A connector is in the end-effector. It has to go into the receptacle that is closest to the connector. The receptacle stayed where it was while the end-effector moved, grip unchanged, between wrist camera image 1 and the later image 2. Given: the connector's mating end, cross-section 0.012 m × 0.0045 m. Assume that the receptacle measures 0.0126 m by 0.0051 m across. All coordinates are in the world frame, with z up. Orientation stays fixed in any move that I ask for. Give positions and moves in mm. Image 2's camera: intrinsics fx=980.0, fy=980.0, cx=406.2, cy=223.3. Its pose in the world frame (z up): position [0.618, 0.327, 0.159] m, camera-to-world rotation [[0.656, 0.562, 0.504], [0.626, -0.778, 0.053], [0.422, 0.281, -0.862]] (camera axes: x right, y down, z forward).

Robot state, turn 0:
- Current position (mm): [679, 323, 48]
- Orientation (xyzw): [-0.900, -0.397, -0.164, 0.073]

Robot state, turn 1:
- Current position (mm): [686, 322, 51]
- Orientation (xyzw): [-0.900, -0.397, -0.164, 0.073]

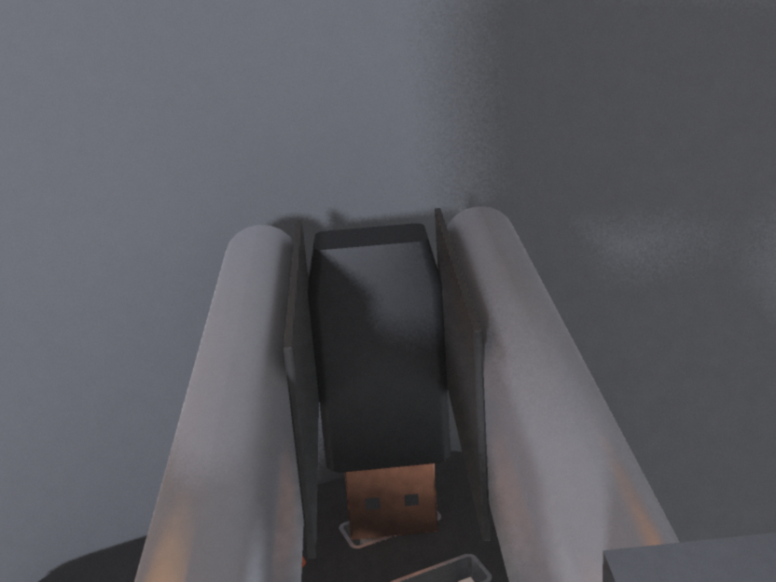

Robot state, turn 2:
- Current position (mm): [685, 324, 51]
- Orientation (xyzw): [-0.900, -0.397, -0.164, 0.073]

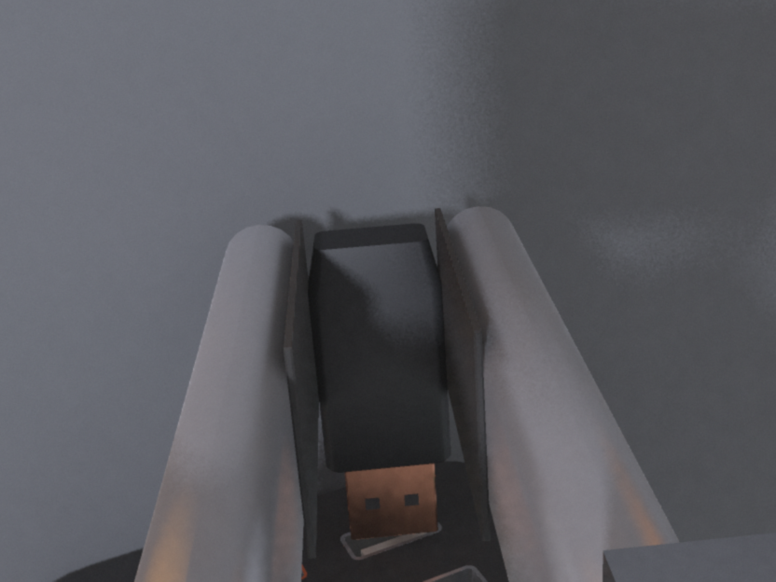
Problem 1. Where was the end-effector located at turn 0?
[679, 323, 48]
